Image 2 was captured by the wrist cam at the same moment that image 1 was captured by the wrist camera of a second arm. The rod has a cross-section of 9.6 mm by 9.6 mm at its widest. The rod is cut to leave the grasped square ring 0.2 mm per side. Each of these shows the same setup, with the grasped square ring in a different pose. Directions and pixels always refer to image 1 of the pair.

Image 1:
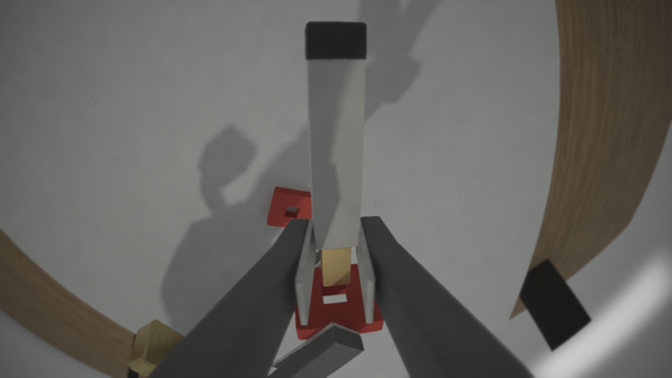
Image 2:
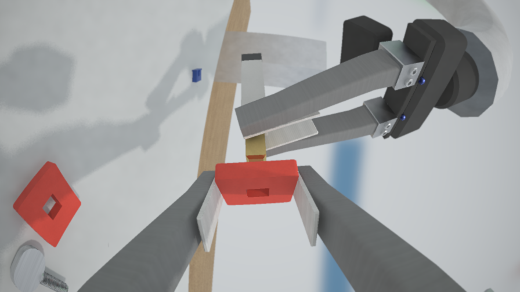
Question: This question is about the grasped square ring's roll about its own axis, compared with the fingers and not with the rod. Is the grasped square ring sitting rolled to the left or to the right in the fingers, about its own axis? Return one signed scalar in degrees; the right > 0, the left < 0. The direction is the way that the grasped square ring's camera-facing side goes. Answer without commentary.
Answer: 0.0
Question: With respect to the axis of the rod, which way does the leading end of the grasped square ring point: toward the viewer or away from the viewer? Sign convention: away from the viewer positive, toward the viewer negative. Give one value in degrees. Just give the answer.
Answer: 0.0
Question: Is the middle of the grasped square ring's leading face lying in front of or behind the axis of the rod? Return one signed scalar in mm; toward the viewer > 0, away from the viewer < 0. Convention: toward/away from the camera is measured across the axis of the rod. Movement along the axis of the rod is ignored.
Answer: 0.0
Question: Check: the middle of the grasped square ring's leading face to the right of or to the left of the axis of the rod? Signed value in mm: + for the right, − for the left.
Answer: 0.0

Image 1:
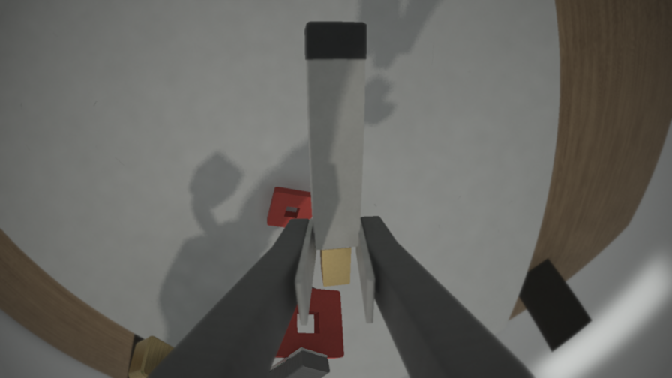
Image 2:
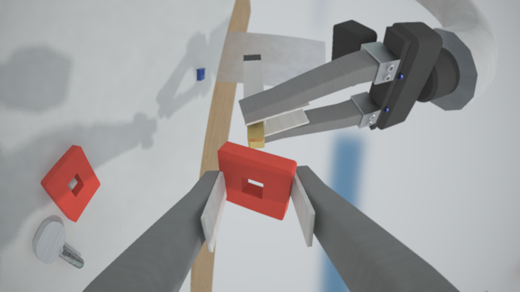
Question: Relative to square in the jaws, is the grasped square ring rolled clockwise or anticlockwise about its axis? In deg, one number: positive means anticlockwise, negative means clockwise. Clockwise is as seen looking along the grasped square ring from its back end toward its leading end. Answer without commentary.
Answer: -5.0
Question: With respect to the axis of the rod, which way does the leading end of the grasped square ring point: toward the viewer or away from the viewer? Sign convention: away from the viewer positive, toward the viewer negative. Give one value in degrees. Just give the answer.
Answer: -25.8
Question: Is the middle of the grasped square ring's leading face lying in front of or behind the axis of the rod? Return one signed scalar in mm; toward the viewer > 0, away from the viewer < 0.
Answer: +0.9
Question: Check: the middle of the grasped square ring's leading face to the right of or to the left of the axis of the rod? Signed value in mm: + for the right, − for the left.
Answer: -11.8

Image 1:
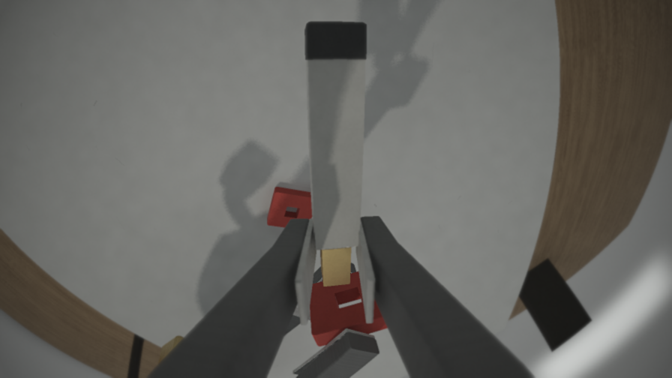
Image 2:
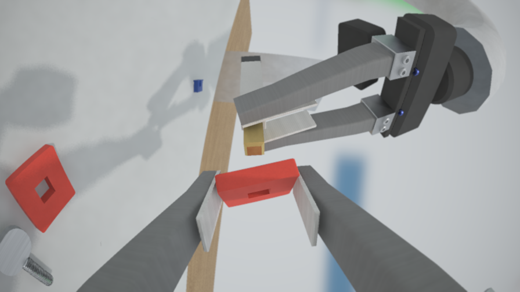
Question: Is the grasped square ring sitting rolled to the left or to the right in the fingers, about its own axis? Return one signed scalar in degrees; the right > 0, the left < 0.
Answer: +1.2
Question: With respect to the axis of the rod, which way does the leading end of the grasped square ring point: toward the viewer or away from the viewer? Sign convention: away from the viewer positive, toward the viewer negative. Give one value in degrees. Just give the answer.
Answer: +8.3
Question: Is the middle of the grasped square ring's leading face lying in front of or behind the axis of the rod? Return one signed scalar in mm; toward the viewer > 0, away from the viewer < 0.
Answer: -0.9
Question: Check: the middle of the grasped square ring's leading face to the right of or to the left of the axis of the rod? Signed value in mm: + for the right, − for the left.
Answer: +5.0

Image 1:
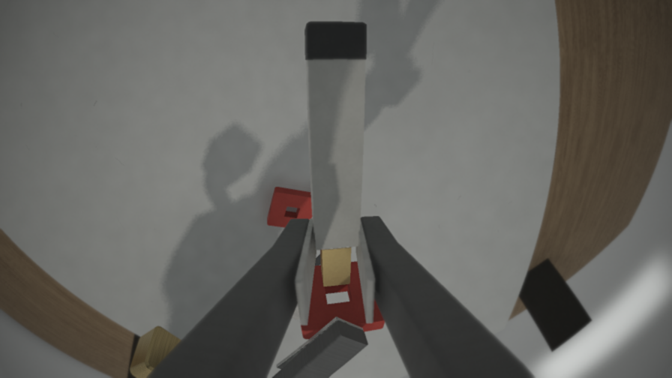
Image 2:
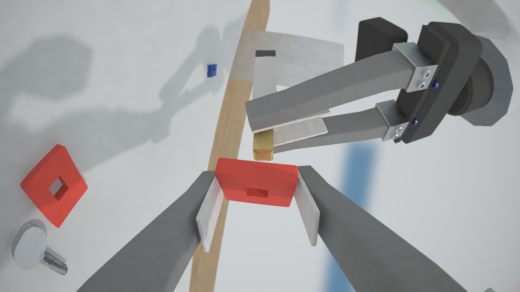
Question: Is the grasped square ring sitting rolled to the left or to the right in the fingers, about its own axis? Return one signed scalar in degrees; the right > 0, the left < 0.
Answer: 0.0
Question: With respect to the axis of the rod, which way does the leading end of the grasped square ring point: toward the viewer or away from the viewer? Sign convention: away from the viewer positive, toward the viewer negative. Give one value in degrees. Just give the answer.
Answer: -5.5
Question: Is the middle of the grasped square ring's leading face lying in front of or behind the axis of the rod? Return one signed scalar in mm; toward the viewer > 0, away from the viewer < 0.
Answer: -2.1
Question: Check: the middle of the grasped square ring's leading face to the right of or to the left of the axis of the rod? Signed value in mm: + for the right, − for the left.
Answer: +1.2

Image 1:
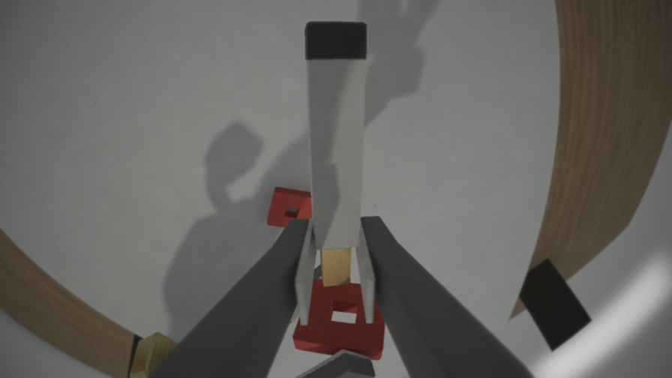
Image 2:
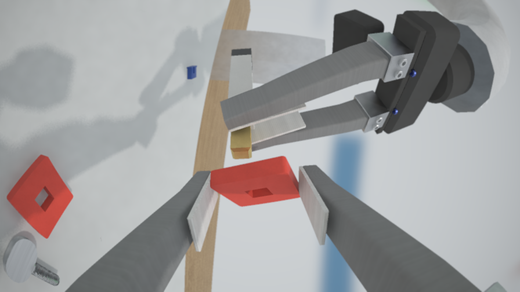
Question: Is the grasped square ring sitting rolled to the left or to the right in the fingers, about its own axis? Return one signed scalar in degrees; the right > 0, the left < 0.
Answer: -18.0
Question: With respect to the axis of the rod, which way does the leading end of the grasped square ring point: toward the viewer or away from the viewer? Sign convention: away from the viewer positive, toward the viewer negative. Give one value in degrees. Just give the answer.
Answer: -0.1
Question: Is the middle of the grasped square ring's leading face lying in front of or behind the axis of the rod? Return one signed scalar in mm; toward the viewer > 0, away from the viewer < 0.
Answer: +7.1
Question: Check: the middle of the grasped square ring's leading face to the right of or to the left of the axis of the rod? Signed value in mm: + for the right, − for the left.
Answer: +3.3

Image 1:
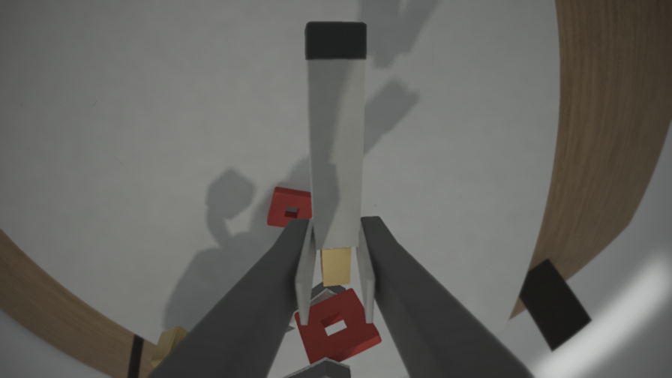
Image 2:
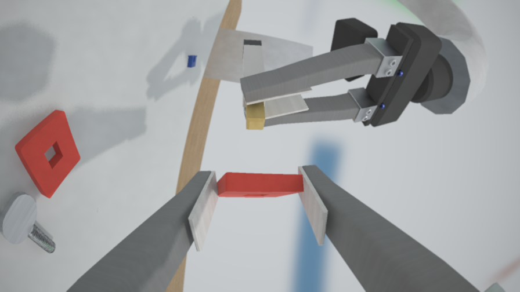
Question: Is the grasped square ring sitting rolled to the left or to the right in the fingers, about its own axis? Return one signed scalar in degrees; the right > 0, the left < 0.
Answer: +18.7
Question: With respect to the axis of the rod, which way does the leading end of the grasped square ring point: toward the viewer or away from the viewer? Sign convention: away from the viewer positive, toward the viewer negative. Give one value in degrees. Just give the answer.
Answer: -1.8
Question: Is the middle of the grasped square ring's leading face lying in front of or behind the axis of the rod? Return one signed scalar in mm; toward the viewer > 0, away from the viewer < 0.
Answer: -1.2
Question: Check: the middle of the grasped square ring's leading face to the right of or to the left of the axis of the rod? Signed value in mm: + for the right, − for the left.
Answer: -1.1
